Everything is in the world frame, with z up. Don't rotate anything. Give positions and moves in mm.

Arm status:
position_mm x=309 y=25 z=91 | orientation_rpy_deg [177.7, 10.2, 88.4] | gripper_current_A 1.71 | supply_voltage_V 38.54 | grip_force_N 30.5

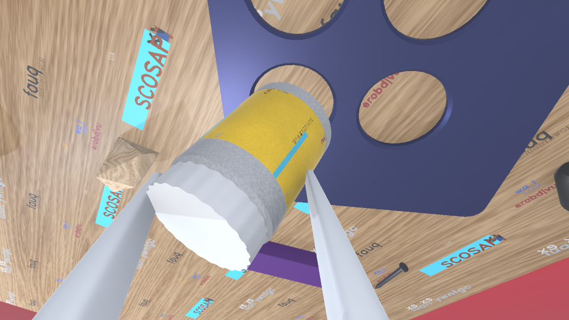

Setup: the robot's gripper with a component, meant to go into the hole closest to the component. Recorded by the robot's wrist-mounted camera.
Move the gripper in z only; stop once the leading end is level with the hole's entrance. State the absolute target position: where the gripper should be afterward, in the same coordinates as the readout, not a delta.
x=309 y=25 z=62
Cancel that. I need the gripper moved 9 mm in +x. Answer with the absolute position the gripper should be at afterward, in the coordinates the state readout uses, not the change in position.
x=318 y=25 z=91
